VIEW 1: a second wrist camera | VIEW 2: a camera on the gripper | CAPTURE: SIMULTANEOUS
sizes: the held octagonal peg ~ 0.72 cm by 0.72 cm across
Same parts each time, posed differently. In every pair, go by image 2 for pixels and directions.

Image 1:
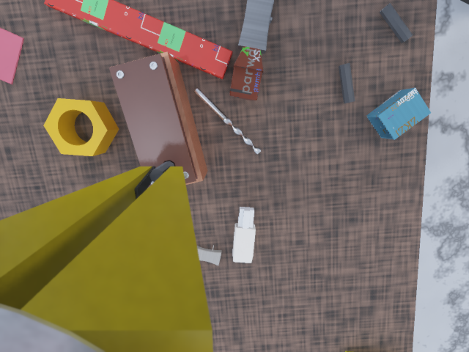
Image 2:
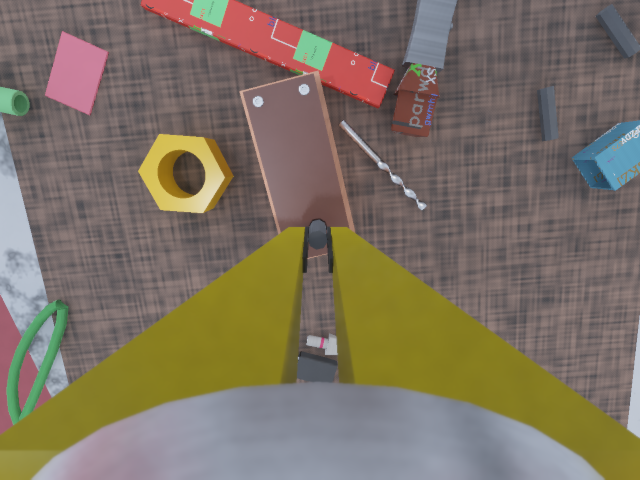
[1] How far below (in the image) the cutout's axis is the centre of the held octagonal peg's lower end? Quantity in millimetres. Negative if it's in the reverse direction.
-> 0.2

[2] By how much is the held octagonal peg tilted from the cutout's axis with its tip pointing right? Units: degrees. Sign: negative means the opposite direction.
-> 0.0

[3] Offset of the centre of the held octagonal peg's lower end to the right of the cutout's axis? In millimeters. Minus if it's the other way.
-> 0.0
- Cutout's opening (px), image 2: (317, 227)

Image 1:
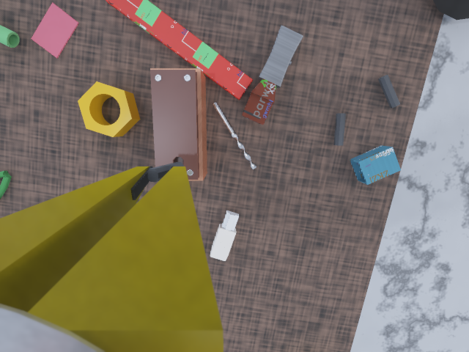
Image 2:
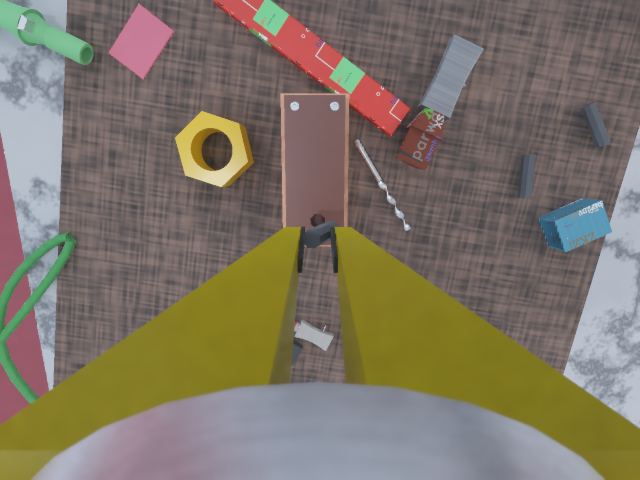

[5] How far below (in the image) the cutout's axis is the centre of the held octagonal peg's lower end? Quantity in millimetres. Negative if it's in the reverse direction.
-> -0.5

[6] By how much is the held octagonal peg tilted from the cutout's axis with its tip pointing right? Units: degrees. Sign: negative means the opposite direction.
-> 19.7

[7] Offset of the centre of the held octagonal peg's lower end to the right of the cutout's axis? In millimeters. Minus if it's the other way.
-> 6.6
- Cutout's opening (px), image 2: (317, 221)
